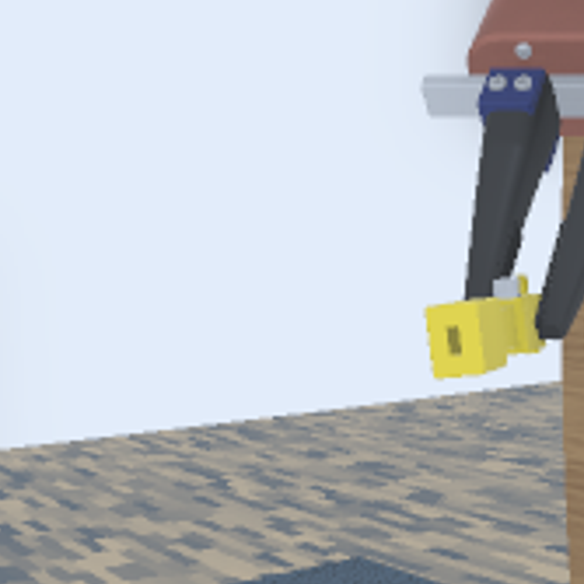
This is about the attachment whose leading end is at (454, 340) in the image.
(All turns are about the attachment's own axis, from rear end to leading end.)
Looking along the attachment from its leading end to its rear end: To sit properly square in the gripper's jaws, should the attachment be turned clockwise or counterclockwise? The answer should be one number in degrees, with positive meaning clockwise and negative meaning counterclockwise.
7

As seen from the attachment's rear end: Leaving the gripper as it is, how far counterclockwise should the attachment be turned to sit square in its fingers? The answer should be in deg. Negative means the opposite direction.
7

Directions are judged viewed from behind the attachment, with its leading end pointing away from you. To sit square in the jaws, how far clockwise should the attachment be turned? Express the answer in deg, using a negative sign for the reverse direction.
-7
